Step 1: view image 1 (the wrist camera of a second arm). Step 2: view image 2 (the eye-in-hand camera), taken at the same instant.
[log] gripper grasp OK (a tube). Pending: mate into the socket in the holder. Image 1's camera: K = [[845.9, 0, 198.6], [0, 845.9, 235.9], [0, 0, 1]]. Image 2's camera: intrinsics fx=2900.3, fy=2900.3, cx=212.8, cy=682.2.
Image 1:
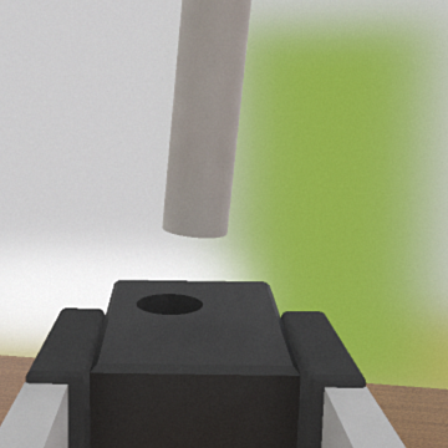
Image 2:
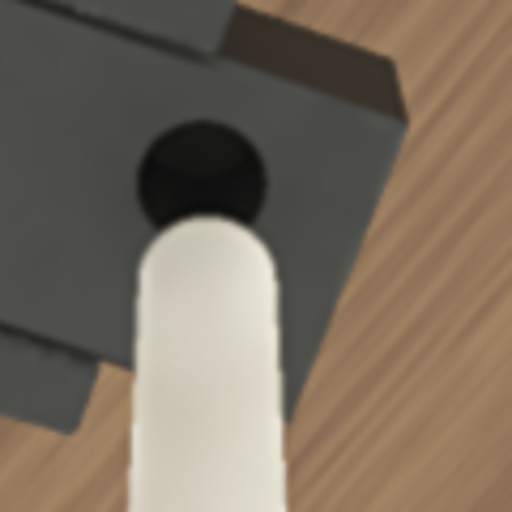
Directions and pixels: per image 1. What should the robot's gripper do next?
Tilt the tube's rear end 4.1 degrees to the left, pivoting on its tip. Move the tube 3.5 mm to the left and 1.6 mm nearer to the camera. Then guide it straight in.
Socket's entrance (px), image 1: (169, 303)
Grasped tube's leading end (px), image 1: (194, 230)
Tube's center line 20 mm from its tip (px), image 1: (208, 92)
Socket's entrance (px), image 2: (201, 184)
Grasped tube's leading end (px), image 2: (207, 281)
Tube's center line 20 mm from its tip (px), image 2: (207, 403)
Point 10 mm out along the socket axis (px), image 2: (203, 227)
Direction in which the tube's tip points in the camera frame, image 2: [0.00, -0.52, 0.85]
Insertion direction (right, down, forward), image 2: [-0.01, -0.46, 0.89]
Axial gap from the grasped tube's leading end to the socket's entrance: 10.8 mm
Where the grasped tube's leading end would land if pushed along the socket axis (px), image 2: (205, 233)
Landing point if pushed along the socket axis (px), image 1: (193, 301)

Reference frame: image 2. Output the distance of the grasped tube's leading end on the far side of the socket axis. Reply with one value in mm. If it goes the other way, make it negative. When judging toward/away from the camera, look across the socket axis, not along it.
3.8
